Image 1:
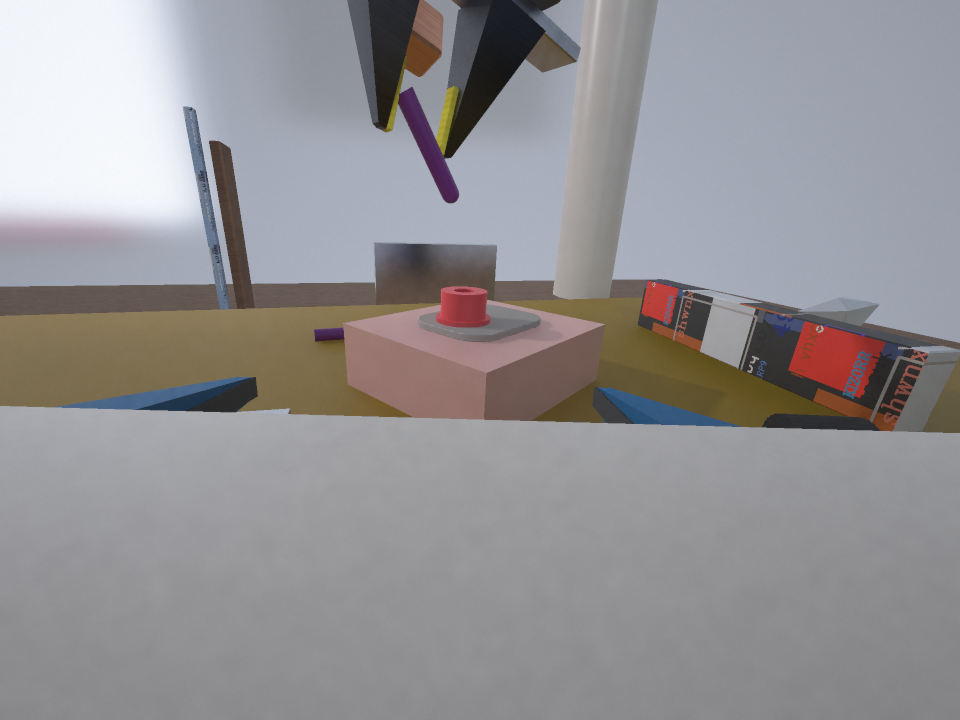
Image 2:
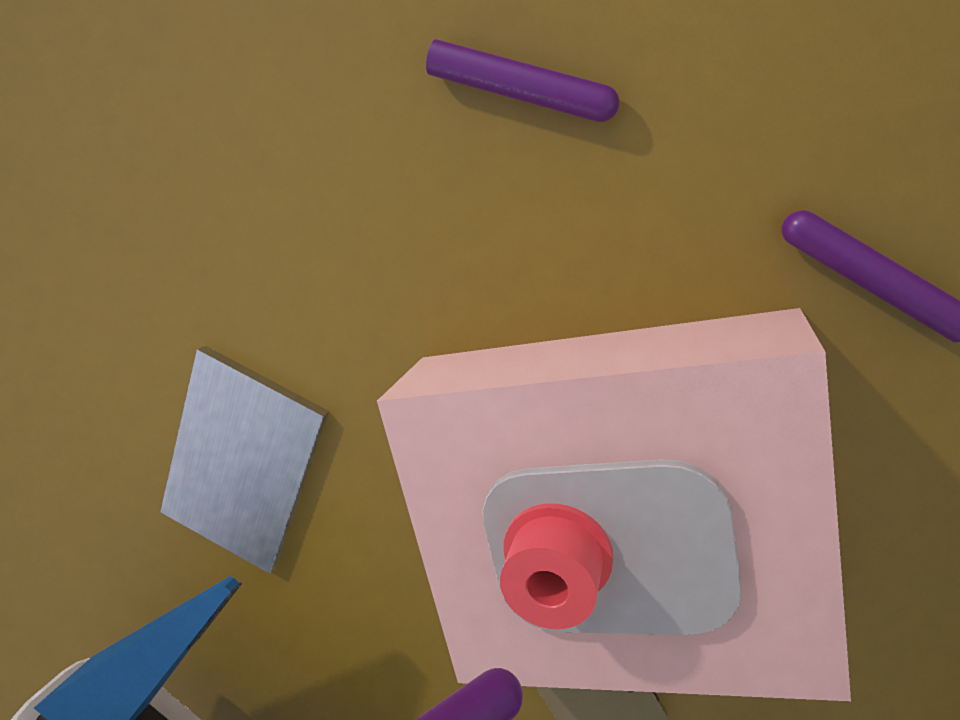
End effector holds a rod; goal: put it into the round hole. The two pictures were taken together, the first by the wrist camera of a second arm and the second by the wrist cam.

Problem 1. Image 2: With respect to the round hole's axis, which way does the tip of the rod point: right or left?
right
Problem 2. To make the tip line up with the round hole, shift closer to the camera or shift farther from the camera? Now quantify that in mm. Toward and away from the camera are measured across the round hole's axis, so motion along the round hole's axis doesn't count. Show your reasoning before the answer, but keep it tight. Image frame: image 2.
Image 2: tip at (515, 682), round hole at (547, 589)
Image 1: tip at (454, 202), round hole at (464, 290)
Let g be the gap along the axis, d the offset away from image 2's camera, and s the offset to the right in image 2
s ≈ -0.8 mm
In image 2 it looks 13.6 mm out along the axis: 0.65 g + 0.76 d = 13.6
In image 1 it looks 34.9 mm out along the axis: 0.98 g - 0.16 d + 0.07 s = 34.9
Solving: g = 33.9 mm, d = -11.1 mm
Answer: farther, 11.1 mm
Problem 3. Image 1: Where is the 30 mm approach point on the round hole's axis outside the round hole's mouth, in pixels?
(466, 212)
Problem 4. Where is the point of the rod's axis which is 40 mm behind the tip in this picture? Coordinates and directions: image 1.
(404, 93)
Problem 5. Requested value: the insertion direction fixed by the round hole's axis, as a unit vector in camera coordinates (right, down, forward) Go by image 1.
[-0.04, 0.93, 0.35]
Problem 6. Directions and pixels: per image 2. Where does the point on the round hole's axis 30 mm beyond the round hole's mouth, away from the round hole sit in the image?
(511, 715)
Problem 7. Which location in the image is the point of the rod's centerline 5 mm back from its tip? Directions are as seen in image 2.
(489, 701)
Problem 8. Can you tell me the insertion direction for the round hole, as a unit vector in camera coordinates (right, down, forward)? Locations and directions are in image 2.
[0.27, -0.34, 0.90]
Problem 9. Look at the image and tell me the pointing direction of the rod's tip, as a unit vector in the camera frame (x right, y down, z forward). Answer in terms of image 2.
[0.74, -0.21, 0.64]
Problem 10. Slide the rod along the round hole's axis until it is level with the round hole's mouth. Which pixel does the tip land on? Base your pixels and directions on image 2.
(556, 544)
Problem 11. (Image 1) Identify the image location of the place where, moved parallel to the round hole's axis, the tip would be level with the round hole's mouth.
(452, 286)
